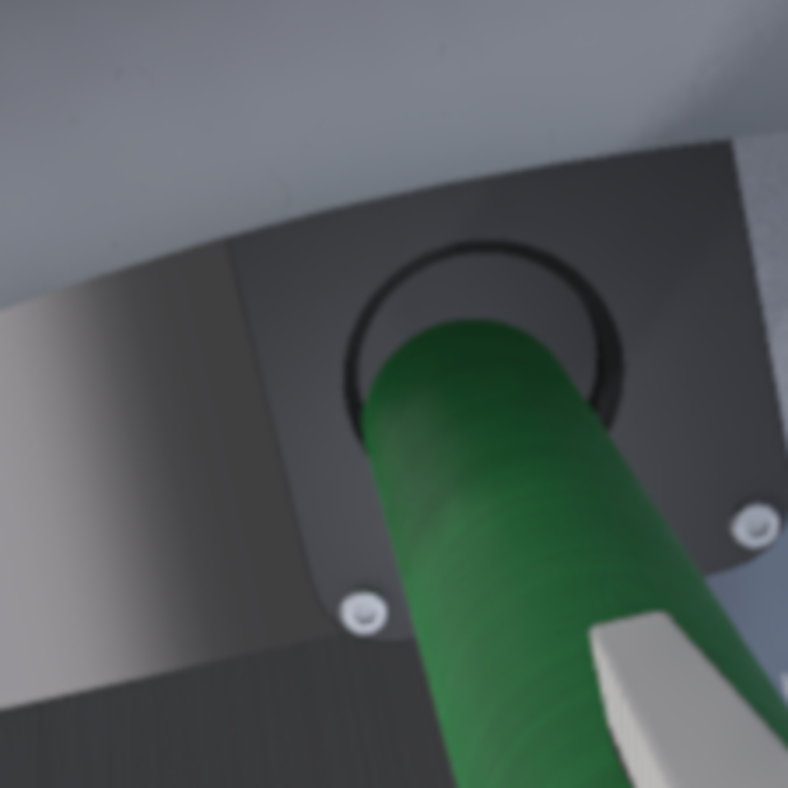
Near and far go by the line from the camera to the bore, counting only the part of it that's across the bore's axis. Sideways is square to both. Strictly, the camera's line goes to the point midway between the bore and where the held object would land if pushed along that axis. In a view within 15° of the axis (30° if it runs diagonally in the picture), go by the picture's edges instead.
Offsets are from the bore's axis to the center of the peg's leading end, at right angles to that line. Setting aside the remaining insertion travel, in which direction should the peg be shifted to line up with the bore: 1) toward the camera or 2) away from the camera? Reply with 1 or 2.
1
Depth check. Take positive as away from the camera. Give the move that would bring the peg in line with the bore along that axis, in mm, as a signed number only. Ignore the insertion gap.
-3.3
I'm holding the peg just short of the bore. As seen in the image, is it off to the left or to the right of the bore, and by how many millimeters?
To the left, 3.5 mm
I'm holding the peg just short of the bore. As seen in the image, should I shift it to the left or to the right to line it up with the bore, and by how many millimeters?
To the right, 3.5 mm
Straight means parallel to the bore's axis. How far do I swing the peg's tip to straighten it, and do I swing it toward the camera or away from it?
2°, away from the camera
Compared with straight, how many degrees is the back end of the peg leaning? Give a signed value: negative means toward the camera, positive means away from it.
+2°
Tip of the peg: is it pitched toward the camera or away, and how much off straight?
Toward, 2°
